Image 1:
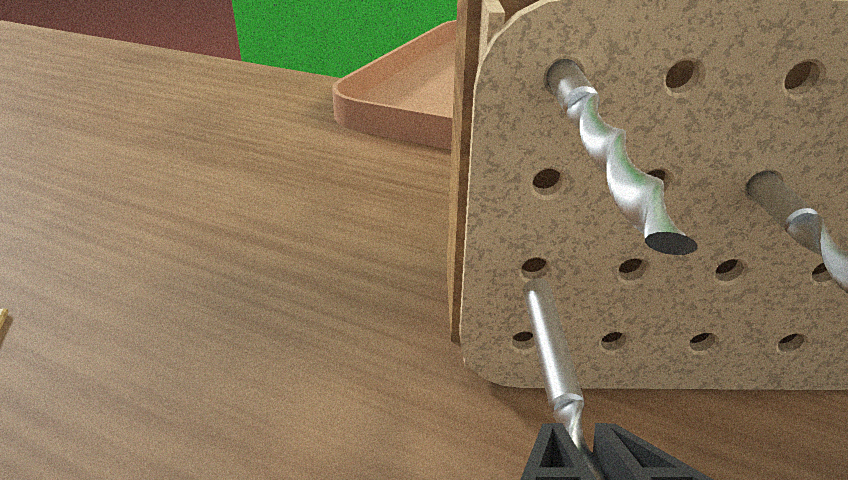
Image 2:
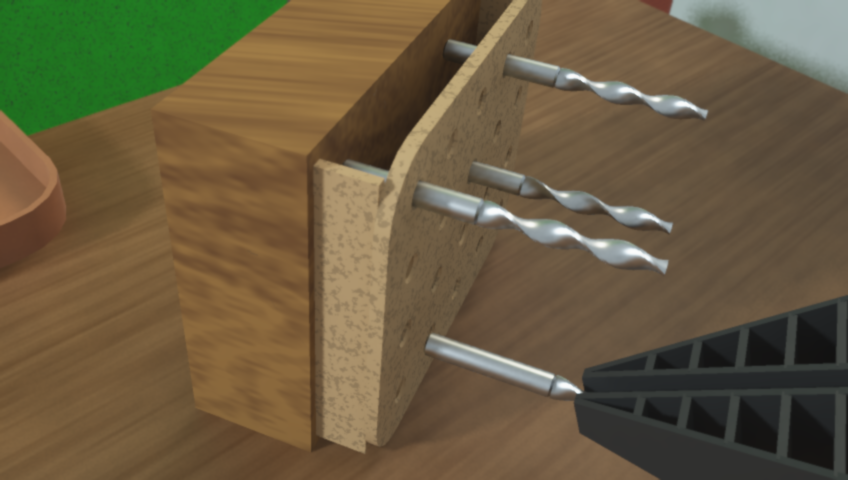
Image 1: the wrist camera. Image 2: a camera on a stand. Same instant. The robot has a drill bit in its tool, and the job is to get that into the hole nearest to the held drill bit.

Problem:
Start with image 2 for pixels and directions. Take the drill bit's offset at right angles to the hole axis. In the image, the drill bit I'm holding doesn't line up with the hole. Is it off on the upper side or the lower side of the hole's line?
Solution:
lower
